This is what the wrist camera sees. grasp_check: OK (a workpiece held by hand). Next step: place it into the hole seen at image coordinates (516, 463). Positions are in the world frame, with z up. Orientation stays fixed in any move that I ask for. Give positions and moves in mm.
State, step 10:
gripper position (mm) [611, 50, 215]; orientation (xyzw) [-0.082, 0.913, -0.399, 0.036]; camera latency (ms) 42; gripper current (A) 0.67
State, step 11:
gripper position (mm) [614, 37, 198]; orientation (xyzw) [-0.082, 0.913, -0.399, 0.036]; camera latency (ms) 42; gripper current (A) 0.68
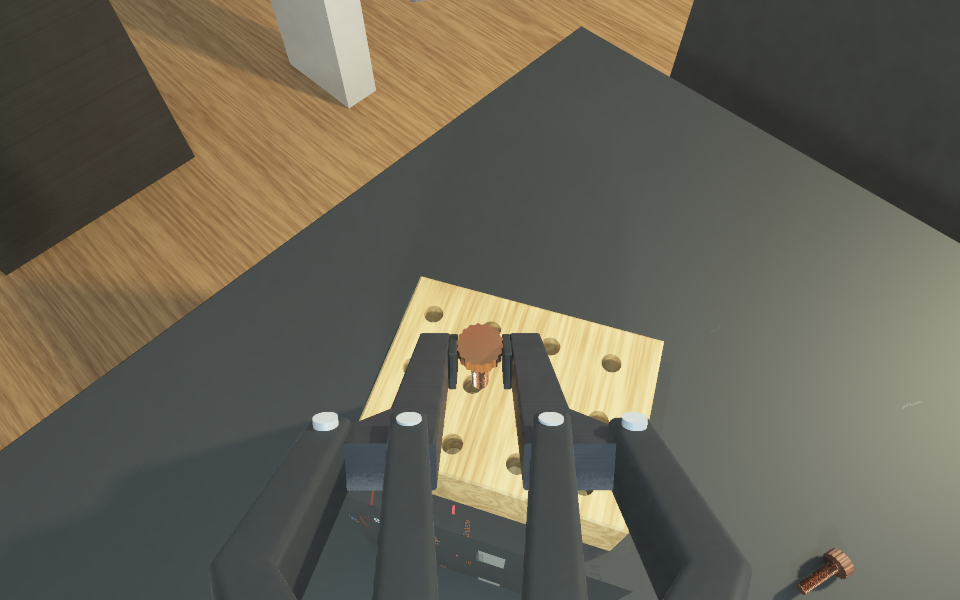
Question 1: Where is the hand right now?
[614, 37, 198]
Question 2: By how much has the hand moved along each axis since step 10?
[3, -13, -17]
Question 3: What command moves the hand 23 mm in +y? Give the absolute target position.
[614, 60, 198]
